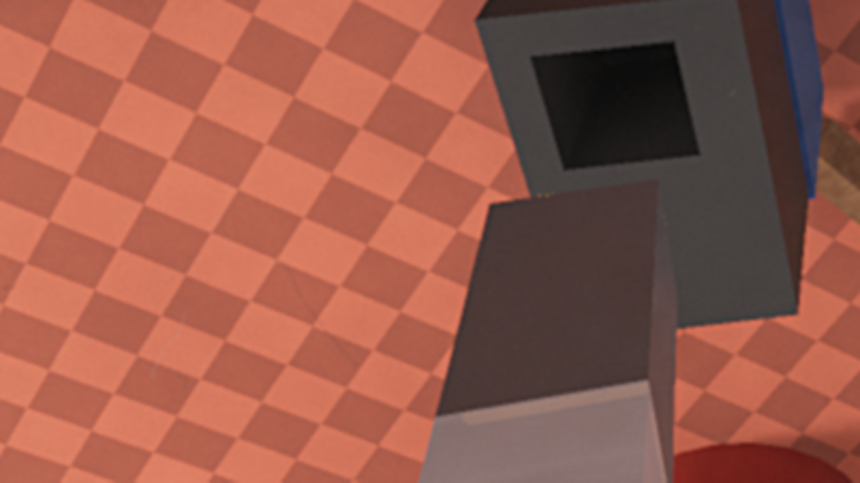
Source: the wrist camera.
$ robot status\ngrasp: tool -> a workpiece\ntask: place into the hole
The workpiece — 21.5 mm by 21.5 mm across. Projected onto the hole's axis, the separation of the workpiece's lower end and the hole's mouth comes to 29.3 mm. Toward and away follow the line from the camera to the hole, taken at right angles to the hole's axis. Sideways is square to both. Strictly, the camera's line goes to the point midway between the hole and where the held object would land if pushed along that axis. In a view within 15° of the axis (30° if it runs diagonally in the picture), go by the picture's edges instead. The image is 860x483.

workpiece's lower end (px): (587, 252)
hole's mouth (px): (617, 107)
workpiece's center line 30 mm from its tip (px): (564, 435)
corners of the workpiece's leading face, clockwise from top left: (489, 202), (658, 178), (677, 298), (518, 323)
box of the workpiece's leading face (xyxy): [489, 178, 677, 323]
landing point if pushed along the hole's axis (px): (630, 123)
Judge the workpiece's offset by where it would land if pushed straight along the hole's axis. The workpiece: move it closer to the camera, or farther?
Closer
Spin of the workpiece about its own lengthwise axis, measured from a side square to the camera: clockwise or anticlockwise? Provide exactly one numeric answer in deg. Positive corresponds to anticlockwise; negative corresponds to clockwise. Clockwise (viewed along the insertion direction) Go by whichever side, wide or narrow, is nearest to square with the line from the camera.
13.8
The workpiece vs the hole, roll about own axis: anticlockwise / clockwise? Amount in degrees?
clockwise, 4.2°
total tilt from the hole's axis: 8.0°
